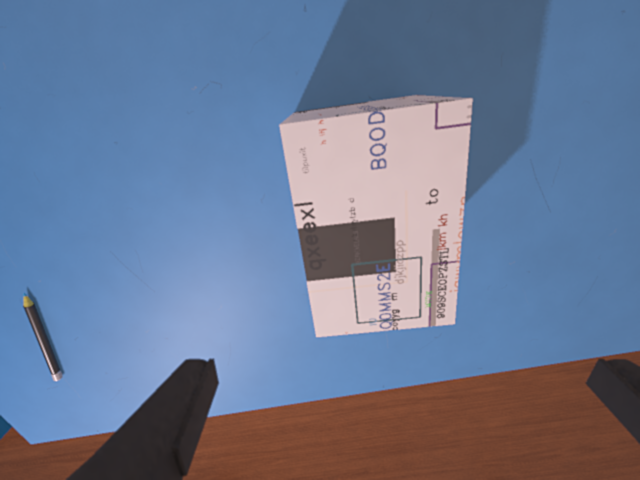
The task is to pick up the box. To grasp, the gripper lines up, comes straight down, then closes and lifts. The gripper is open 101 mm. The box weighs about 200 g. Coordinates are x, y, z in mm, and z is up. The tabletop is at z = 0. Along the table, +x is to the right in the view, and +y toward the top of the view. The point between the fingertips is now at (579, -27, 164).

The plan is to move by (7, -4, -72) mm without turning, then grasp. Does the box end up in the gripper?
No
